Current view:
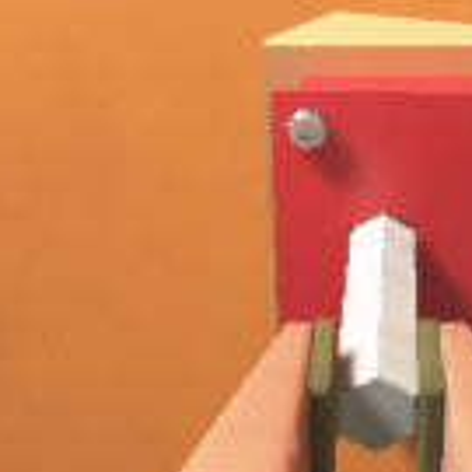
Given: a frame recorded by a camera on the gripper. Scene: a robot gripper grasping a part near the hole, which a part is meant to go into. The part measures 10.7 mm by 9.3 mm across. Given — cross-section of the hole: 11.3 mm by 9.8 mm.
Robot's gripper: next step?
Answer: It's lined up and straight, so guide it straight in.
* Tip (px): (383, 246)
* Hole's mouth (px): (382, 245)
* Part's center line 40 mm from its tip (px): (377, 374)
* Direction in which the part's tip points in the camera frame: [0.04, -0.30, 0.95]
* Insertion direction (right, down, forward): [0.03, -0.30, 0.95]
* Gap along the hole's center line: 0.2 mm
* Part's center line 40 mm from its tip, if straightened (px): (381, 375)
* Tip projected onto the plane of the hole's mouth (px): (383, 245)
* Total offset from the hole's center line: 0.2 mm
